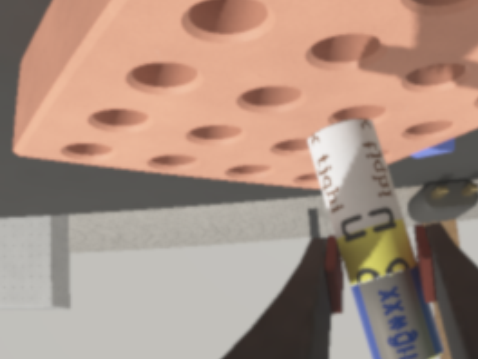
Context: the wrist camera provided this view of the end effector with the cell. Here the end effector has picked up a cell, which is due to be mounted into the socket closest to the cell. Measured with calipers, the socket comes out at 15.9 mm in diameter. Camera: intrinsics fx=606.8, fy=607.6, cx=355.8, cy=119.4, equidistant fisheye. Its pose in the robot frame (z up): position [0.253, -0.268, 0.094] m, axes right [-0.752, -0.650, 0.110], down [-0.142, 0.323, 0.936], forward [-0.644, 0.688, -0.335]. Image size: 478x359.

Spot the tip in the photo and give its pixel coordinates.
[340, 130]

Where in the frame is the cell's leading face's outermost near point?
[339, 121]

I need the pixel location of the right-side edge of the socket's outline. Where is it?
[381, 49]

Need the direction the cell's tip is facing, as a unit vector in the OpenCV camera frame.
[-0.29, -0.92, 0.26]

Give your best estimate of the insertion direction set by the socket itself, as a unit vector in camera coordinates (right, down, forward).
[-0.11, -0.94, 0.34]

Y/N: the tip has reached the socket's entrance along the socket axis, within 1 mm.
No

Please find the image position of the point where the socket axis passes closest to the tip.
[355, 132]

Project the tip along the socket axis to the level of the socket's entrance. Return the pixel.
[331, 49]

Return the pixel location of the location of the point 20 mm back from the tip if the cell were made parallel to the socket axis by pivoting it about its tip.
[350, 224]

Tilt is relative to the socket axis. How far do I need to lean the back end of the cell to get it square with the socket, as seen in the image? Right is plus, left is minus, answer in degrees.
-10°

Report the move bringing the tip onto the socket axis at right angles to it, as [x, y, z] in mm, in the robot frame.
[-4.4, 0.0, 0.0]

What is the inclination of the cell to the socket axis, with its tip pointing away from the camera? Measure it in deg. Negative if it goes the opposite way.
-4

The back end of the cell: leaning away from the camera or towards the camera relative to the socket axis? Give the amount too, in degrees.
4° away

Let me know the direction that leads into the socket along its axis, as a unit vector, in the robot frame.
[0.00, 0.00, -1.00]

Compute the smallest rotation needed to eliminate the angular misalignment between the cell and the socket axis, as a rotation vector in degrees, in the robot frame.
[-4, 10, 0]

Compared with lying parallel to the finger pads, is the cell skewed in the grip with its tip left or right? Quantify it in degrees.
10° left

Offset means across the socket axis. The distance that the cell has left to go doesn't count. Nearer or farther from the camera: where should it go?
farther

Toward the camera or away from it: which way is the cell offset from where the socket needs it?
Toward

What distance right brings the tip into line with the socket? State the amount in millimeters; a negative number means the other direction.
3

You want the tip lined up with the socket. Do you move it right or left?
Right
